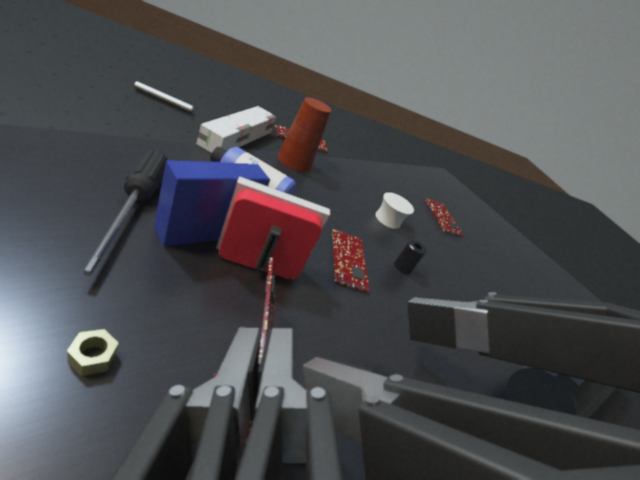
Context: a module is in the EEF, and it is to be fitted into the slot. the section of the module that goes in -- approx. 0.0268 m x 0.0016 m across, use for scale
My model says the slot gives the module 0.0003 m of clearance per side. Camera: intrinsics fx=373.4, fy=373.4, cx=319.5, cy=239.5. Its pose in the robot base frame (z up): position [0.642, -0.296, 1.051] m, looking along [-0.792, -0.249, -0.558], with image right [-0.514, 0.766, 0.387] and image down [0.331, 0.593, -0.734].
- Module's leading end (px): (273, 276)
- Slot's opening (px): (267, 252)
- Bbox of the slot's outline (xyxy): [259, 235, 276, 268]
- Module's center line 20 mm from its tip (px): (270, 303)
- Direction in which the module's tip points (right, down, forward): [-0.03, -0.62, 0.79]
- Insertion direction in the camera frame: [0.01, -0.60, 0.80]
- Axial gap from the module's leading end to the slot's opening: 24.9 mm
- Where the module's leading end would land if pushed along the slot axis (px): (277, 247)
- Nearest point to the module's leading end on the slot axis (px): (262, 281)
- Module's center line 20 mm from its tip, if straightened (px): (269, 303)

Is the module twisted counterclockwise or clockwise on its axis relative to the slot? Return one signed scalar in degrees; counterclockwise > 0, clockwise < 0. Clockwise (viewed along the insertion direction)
+22

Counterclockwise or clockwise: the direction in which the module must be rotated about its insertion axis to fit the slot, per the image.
clockwise

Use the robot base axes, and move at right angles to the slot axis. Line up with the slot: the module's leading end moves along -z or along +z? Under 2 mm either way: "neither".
-z

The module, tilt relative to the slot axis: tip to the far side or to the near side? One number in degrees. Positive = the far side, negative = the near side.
-1

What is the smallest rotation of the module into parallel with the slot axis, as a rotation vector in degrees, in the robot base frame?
[0, 0, -2]

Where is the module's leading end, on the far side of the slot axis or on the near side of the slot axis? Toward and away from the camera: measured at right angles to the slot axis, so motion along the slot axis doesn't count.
Near side

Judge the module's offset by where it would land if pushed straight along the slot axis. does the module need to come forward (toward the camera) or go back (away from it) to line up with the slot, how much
back, 5.0 mm

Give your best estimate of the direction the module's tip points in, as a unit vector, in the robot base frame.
[-0.81, -0.59, 0.00]
